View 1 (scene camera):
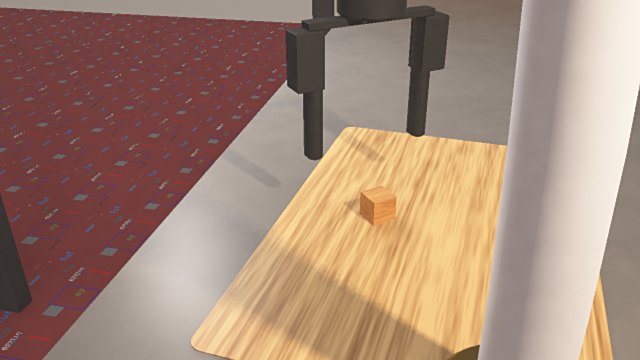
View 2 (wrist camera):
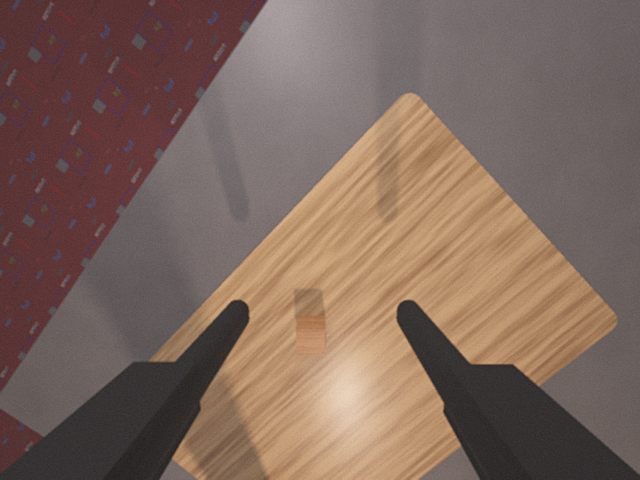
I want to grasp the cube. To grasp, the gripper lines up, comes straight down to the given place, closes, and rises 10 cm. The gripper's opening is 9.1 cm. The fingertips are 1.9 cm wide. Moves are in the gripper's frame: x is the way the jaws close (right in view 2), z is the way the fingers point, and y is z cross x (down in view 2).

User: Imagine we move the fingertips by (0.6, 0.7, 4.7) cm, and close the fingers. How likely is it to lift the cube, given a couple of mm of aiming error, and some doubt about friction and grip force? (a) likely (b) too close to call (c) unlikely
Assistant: c

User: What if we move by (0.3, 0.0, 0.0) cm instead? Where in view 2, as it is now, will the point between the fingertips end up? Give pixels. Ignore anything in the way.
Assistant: (327, 313)

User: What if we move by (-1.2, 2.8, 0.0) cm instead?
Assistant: (304, 354)
